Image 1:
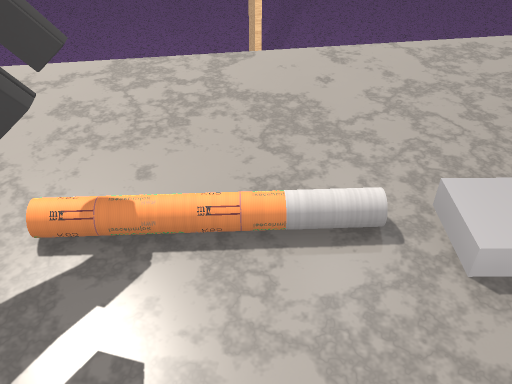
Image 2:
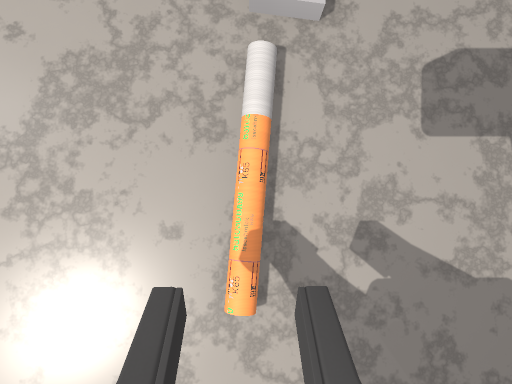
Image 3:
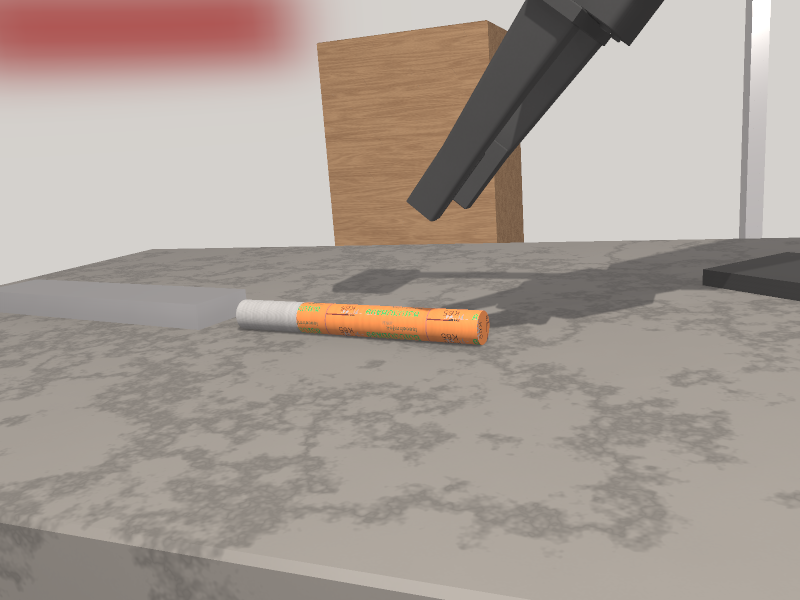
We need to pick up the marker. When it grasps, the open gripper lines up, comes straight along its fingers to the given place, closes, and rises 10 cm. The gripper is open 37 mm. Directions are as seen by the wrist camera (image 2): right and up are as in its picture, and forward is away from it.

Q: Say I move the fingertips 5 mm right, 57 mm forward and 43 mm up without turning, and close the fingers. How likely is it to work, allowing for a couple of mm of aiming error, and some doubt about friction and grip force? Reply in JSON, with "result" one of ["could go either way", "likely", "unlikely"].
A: {"result": "could go either way"}

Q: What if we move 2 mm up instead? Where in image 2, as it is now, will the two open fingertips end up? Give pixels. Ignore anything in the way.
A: (186, 296) and (297, 295)

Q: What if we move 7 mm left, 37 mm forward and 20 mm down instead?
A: (187, 318) and (270, 318)

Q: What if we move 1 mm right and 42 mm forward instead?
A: (206, 271) and (286, 271)

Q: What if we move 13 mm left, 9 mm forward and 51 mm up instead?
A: (155, 151) and (258, 152)

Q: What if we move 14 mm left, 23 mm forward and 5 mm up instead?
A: (163, 269) and (255, 268)

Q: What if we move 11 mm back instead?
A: (177, 313) and (300, 312)

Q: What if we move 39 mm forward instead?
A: (203, 272) and (285, 272)

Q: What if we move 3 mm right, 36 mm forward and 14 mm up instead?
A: (209, 243) and (293, 243)
